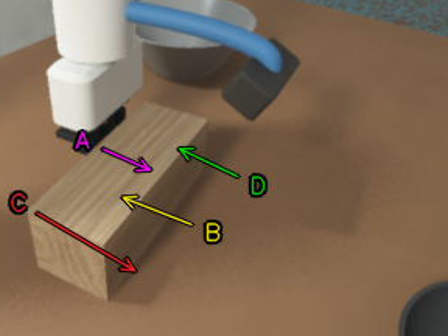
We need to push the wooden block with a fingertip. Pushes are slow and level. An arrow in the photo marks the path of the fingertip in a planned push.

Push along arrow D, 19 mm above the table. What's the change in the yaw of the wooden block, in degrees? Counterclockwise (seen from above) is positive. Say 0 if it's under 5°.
19
